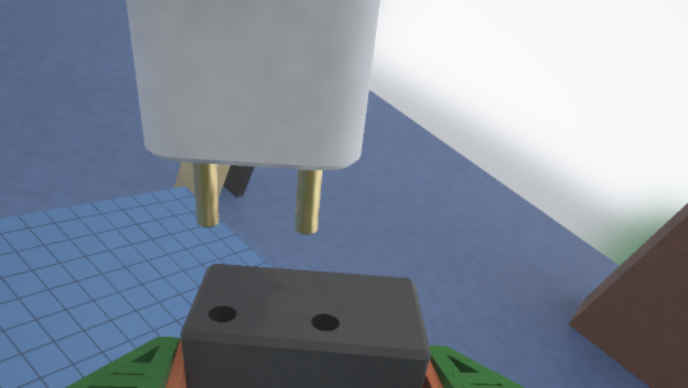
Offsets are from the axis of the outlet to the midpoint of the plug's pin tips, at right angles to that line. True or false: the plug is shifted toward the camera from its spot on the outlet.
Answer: False
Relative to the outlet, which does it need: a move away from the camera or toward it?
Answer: toward
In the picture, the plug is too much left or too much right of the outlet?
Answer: Too much left
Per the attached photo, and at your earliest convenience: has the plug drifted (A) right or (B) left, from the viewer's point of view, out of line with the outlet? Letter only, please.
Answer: B
